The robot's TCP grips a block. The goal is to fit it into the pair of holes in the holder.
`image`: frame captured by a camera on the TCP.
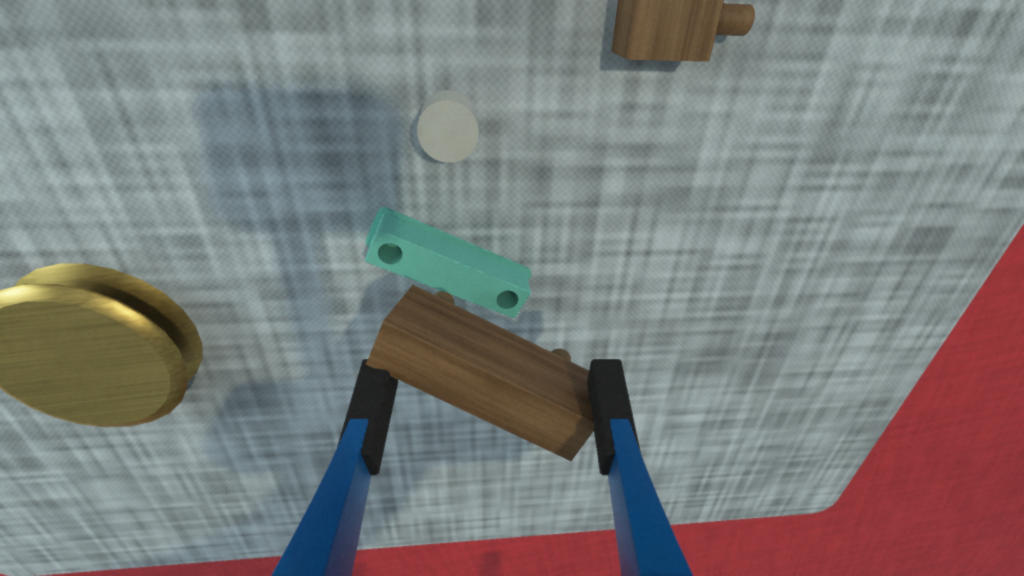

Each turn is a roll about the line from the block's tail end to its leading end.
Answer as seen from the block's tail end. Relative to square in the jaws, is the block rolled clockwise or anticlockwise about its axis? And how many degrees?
clockwise, 25°
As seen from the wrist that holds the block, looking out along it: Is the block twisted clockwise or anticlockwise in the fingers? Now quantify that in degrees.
clockwise, 25°
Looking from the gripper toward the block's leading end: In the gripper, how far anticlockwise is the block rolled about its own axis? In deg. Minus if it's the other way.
-25
